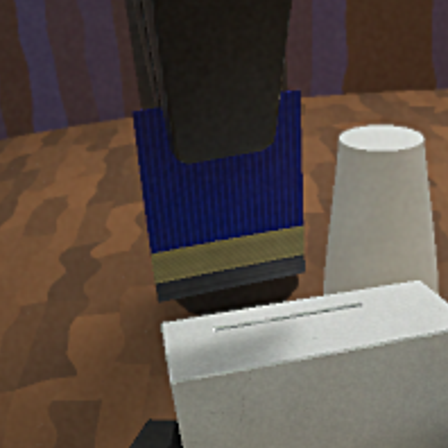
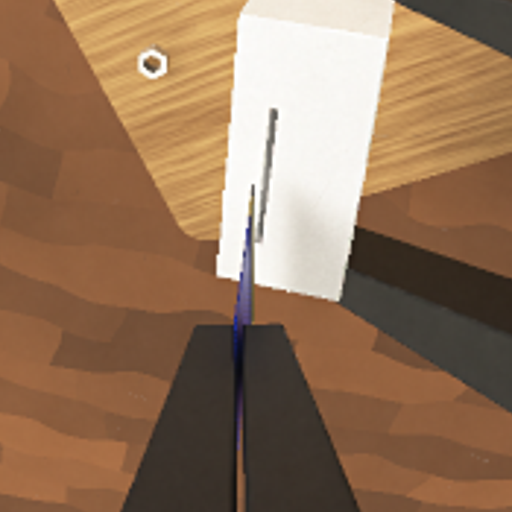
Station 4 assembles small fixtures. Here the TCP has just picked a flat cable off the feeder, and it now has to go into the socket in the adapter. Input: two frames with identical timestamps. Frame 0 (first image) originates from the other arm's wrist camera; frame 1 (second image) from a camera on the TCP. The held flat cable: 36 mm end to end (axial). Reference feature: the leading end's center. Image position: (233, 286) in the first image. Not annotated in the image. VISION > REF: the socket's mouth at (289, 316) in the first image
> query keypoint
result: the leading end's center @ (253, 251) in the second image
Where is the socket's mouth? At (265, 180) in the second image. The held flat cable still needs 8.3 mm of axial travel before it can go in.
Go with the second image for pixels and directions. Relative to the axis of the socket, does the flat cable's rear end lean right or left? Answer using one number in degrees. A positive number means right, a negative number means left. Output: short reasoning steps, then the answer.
Leading end at (253, 251)
30 mm back along its center line: (240, 362)
If it were straight, that would be at (213, 359)
The difference has a component of 25.4 px right
At about 6.3 px/mm, that's 25.4 / 6.3 = 4.0 mm
Its rear end leans asin(4.0 / 30) = 8° that way, so its leading end points left
Final answer: 8
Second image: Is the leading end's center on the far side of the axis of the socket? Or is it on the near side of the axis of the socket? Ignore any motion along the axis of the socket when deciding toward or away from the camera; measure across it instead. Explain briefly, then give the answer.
The second image: leading end at (253, 251), socket at (265, 180)
The first image: leading end at (233, 286), socket at (289, 316)
Let g be the gap along the axis, d the offset away from the second image's camera, and s the offset to the right in the second image
s ≈ 2.4 mm
In the second image it looks 13.1 mm out along the axis: 0.54 g + 0.84 d - 0.01 s = 13.1
In the first image it looks 6.6 mm out along the axis: 0.91 g - 0.01 d - 0.41 s = 6.6
Solving: g = 8.4 mm, d = 10.2 mm
Final answer: far side
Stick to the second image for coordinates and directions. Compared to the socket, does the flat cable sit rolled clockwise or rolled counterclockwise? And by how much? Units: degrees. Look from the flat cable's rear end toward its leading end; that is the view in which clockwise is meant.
counterclockwise, 6°
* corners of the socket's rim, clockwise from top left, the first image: (214, 327), (359, 302), (361, 305), (215, 330)
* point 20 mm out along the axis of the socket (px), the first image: (281, 218)
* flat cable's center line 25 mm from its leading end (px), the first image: (222, 160)
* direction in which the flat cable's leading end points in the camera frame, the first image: [0.03, 0.84, 0.54]
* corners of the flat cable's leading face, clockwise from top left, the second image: (251, 187), (254, 187), (254, 308), (251, 308)
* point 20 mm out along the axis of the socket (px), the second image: (242, 240)
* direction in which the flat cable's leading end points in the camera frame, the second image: [0.15, -0.55, 0.82]
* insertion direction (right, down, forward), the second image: [0.29, -0.54, 0.79]
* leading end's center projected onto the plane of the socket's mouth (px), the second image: (262, 226)
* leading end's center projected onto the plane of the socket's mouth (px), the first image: (237, 326)
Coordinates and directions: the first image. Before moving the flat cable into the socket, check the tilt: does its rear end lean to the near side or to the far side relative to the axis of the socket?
near side
